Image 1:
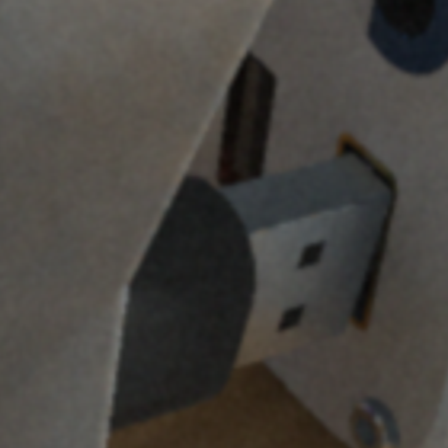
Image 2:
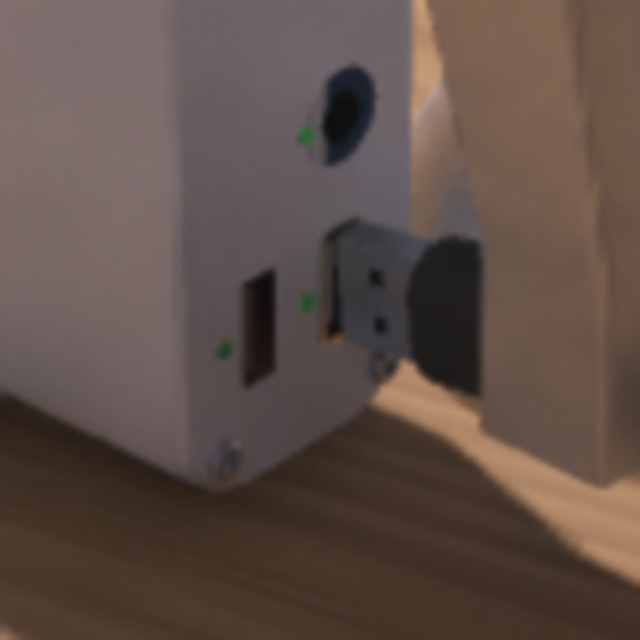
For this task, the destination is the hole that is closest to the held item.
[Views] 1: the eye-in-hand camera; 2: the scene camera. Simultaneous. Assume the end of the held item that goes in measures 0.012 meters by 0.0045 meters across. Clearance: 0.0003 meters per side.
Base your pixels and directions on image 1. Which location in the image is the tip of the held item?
(350, 244)
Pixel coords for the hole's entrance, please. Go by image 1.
(354, 234)
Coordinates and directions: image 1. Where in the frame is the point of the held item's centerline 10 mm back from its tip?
(226, 281)
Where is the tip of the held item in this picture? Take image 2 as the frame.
(352, 280)
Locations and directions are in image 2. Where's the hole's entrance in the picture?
(341, 280)
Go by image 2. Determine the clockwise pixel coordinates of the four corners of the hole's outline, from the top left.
(324, 236), (357, 217), (357, 324), (324, 343)
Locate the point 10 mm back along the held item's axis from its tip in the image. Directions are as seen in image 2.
(425, 303)
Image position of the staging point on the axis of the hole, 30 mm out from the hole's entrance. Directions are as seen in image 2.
(573, 382)
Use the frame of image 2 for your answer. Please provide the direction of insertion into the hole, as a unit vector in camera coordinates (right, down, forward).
[-0.67, -0.38, 0.64]
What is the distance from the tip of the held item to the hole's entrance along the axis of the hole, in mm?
0.9
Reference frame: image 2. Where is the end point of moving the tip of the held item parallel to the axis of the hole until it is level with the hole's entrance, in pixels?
(345, 277)
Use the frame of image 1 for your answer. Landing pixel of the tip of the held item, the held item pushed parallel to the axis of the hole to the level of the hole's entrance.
(360, 240)
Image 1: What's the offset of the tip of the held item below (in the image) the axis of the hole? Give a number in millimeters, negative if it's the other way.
0.5
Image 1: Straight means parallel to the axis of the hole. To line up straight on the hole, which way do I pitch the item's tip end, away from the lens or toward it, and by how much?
Toward the lens, 5°
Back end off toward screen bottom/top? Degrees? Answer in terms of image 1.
Toward screen top, 5°
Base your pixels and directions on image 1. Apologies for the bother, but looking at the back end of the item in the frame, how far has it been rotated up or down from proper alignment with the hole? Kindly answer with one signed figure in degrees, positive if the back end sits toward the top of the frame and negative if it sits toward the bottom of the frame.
+5°
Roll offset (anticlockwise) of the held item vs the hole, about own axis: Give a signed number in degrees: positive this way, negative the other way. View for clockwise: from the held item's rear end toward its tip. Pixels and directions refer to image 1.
-1
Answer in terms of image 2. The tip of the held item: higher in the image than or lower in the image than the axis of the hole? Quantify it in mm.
0.5 mm higher
